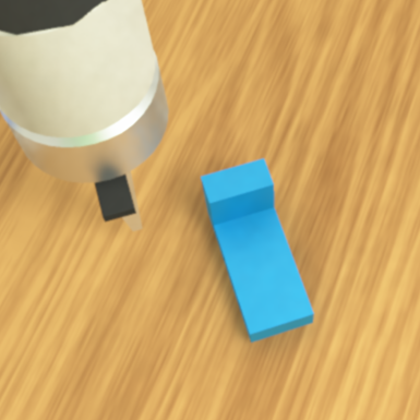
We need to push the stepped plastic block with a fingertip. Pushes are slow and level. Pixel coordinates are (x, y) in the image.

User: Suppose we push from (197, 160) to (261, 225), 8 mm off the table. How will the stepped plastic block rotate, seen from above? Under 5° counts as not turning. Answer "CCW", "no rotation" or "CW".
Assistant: CW
